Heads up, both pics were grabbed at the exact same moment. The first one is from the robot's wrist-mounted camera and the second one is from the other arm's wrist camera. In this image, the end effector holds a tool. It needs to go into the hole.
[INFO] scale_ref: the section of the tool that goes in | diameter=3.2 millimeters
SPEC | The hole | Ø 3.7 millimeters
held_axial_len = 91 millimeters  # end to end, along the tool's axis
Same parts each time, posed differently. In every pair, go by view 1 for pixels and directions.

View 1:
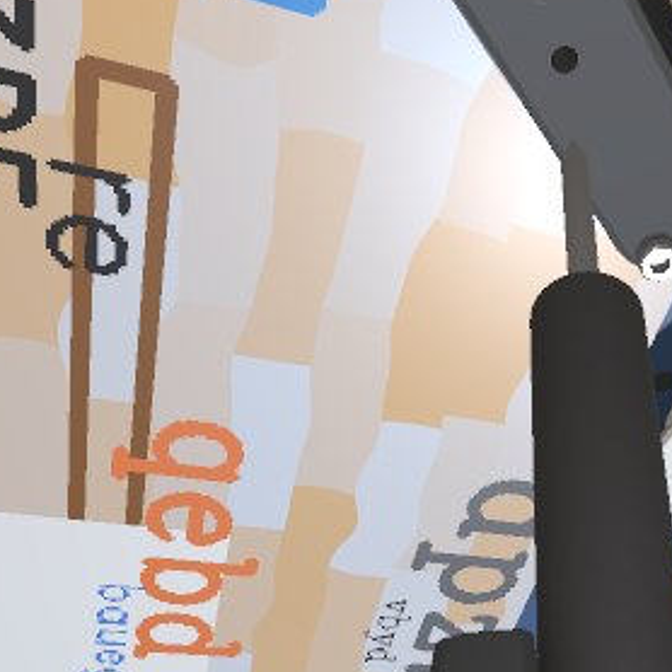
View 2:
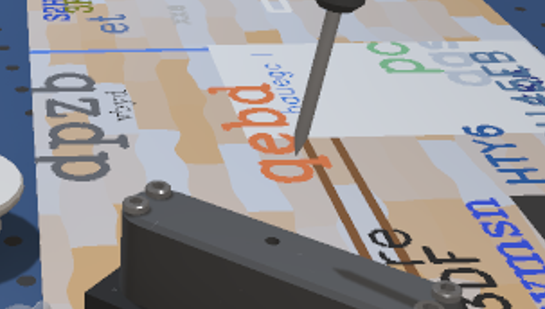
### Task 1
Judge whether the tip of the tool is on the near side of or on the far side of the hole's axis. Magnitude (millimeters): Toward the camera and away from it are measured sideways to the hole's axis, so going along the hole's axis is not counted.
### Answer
Near side, 2 mm
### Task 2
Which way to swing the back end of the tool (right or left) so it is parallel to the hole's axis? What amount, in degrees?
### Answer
Right, 6°
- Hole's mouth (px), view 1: (564, 60)

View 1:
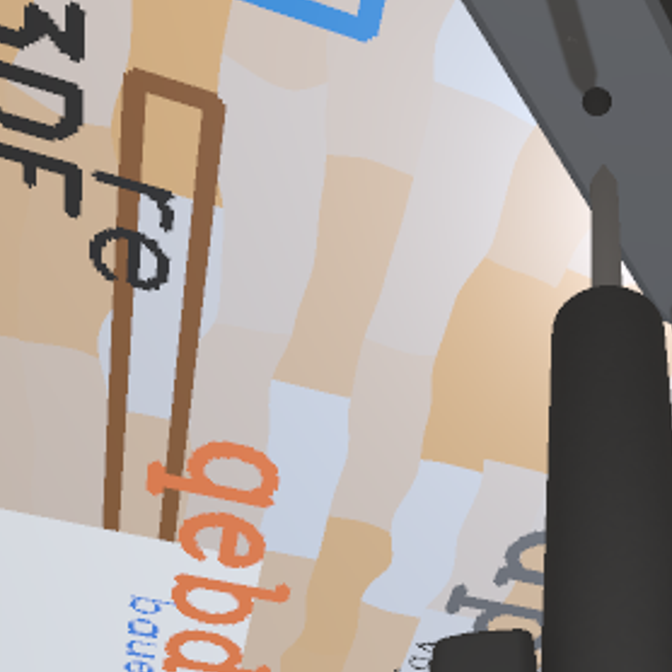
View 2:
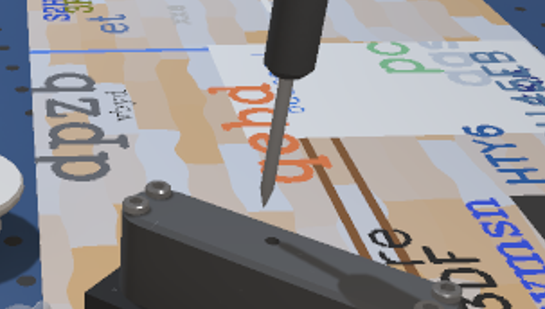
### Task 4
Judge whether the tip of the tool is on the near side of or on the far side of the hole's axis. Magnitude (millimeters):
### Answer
Far side, 5 mm
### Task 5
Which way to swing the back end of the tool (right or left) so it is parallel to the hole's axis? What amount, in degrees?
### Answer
Right, 2°
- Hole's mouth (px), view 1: (596, 101)

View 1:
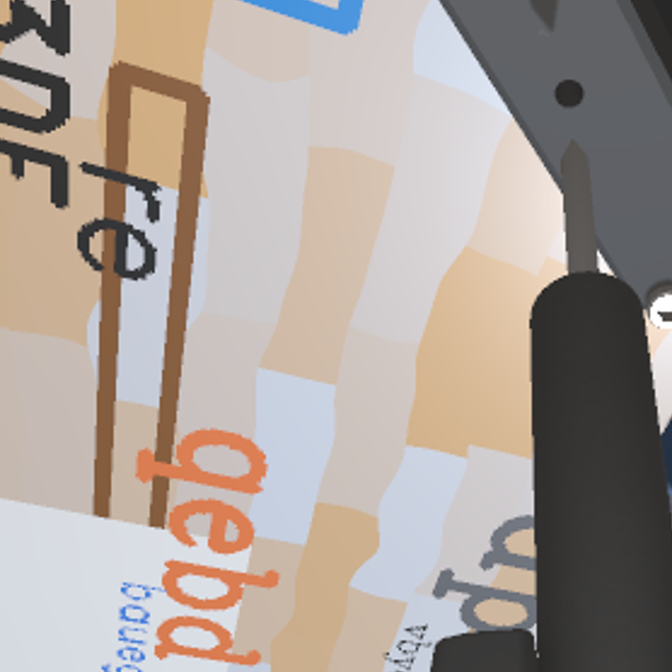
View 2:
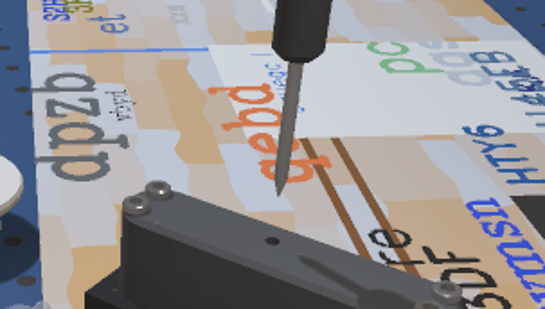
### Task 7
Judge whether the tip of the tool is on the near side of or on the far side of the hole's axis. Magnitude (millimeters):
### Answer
0 mm
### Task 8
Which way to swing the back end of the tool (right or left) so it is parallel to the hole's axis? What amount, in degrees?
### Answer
0°
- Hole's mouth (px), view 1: (569, 93)

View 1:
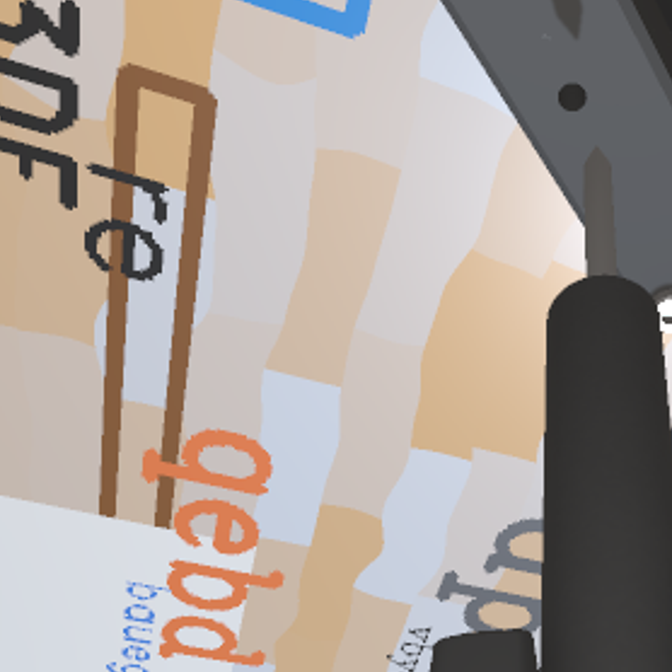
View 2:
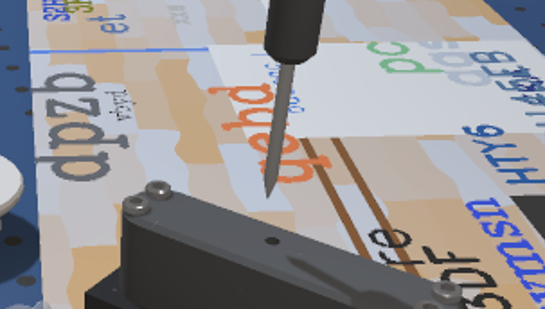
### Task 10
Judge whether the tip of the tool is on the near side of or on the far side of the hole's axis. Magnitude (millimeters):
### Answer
Far side, 1 mm
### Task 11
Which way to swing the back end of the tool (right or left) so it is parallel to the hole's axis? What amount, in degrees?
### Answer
Right, 1°
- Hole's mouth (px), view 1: (572, 97)

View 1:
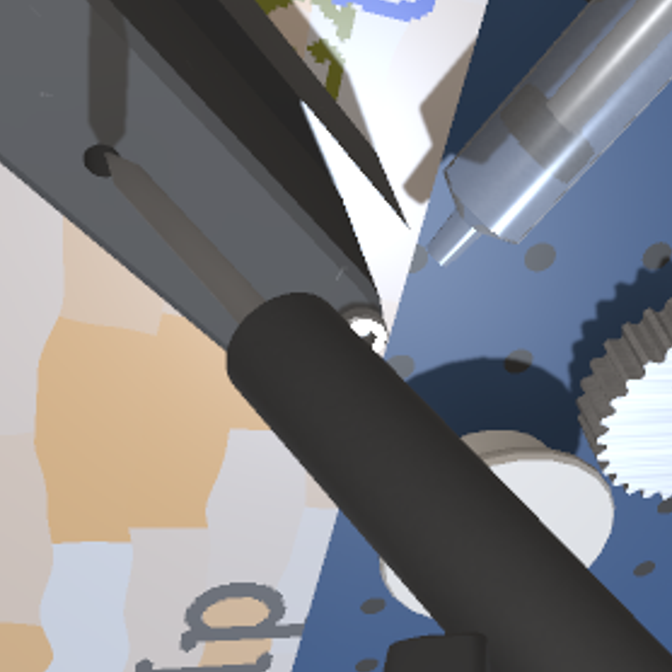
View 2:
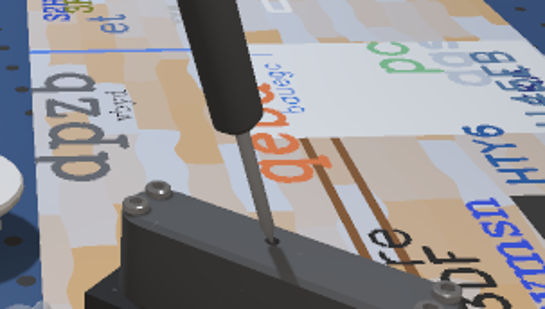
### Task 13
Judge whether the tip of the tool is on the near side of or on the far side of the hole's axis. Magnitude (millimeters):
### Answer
Near side, 1 mm
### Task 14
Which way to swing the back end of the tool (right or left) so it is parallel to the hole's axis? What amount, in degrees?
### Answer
Left, 20°
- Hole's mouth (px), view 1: (102, 160)
